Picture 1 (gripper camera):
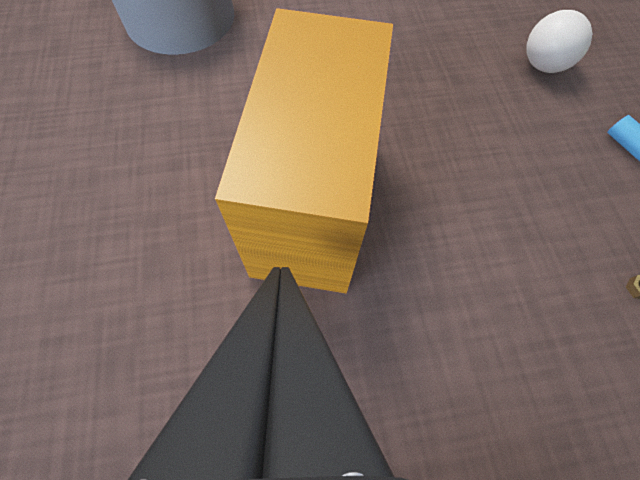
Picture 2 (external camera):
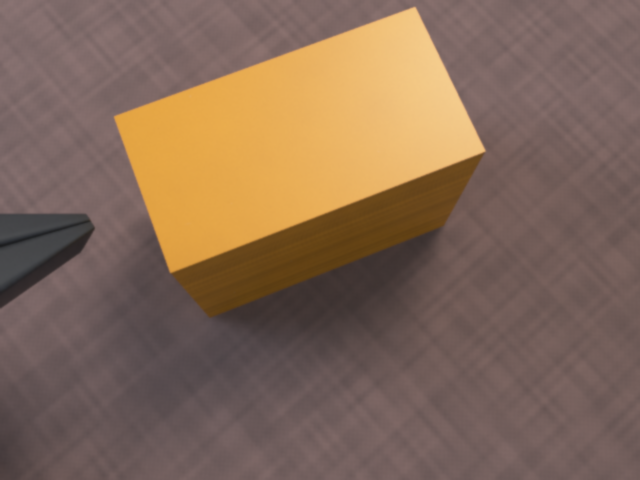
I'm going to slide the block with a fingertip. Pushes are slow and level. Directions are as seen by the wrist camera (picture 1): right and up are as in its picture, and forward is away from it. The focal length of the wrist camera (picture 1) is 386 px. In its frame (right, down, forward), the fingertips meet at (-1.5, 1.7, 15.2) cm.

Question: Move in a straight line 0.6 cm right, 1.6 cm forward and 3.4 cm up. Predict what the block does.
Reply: It slides along with almost no turn.

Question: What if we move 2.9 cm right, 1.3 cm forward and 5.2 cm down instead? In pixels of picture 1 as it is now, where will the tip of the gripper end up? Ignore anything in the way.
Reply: (353, 401)

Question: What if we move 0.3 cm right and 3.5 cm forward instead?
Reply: (295, 275)

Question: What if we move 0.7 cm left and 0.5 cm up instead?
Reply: (263, 270)
